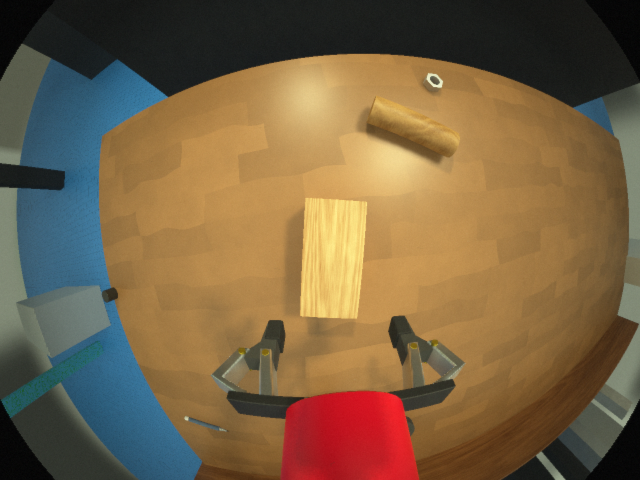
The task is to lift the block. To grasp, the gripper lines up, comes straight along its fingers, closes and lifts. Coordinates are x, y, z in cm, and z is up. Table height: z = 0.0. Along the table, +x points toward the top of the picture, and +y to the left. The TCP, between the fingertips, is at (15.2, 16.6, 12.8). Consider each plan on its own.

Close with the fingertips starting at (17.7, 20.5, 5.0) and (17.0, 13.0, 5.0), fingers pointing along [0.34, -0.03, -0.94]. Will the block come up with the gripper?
Yes

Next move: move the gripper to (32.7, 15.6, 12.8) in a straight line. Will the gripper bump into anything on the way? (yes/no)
no

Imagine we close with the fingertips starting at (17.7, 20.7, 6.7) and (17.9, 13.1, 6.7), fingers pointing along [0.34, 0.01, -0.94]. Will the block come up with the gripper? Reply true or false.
false

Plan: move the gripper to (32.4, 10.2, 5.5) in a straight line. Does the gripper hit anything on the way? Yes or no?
No

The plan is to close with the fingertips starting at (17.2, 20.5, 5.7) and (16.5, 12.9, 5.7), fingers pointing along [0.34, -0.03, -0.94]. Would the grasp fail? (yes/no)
no

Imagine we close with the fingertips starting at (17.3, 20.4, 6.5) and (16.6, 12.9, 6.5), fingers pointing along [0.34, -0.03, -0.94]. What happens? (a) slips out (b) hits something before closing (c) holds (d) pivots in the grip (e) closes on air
e

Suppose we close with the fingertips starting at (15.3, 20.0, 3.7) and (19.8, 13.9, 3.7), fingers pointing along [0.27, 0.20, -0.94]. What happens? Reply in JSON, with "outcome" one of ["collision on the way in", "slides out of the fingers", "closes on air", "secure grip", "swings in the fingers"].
{"outcome": "collision on the way in"}

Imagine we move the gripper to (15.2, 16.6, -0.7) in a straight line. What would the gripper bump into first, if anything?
The block

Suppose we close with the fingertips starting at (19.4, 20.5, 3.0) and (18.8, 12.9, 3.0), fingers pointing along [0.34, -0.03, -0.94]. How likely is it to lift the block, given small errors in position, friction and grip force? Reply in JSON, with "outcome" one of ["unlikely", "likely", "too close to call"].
{"outcome": "likely"}

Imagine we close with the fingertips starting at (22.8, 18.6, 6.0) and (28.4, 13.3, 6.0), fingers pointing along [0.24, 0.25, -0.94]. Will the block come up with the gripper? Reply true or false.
false
